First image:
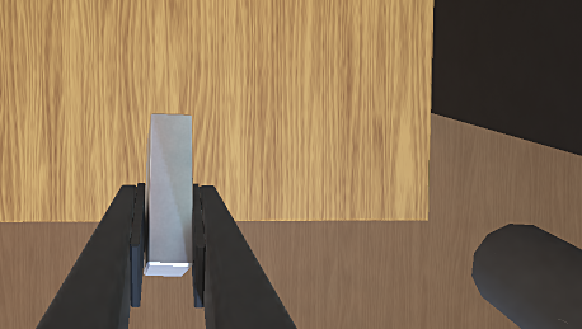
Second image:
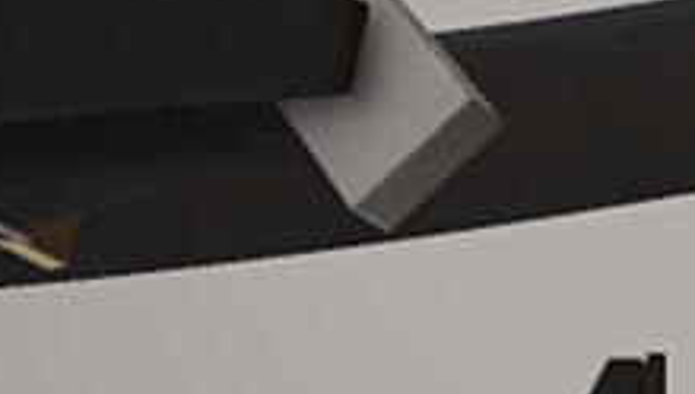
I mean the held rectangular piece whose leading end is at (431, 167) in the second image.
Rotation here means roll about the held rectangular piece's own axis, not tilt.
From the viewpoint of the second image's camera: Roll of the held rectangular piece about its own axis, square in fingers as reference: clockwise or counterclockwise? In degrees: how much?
4° counterclockwise
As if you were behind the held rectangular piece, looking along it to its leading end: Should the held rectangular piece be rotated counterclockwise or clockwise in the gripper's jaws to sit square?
Counterclockwise
